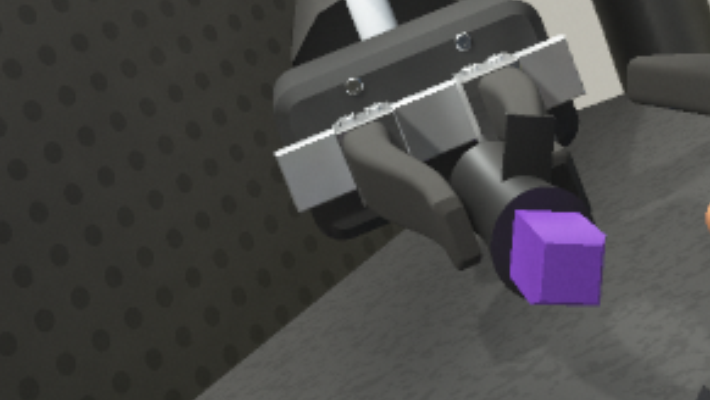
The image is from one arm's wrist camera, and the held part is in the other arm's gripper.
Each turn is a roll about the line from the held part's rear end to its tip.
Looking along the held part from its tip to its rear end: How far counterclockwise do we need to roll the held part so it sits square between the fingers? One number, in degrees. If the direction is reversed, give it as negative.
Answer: +26

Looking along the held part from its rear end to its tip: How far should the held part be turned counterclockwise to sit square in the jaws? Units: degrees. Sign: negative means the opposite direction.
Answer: -26

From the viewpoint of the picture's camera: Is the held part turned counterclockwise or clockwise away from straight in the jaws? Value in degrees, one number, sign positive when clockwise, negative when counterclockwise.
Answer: +26
